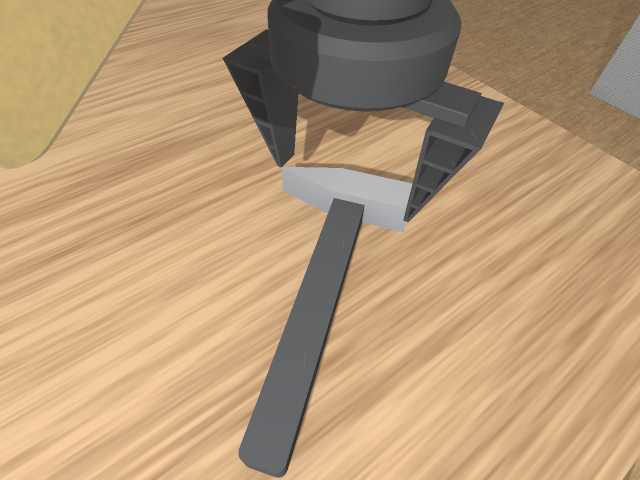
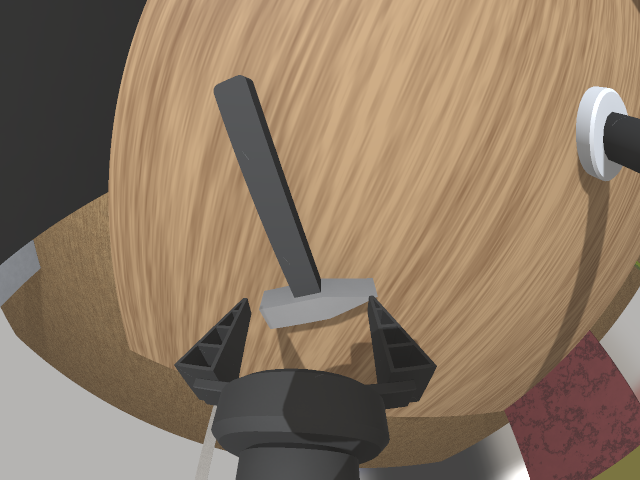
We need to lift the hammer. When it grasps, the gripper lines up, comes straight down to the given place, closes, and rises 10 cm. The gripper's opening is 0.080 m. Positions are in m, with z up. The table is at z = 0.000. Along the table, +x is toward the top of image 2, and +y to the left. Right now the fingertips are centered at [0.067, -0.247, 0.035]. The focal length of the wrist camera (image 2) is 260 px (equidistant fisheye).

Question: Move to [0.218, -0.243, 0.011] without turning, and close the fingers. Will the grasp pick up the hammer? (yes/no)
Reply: no

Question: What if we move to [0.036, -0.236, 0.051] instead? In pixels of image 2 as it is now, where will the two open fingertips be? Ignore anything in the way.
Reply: [237, 350] and [349, 351]

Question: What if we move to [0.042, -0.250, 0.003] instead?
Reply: [266, 303] and [362, 301]
